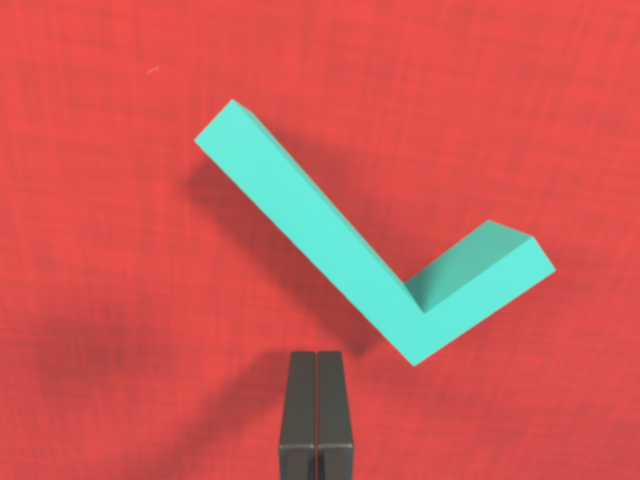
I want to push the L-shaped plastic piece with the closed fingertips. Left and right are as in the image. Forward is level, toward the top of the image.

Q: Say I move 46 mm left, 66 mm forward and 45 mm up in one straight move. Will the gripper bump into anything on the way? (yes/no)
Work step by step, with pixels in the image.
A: Path of the gripper's tip: [316, 368] to [71, 268]
Height above the table: 17 mm to 62 mm
Nothing is in the way.
Answer: no
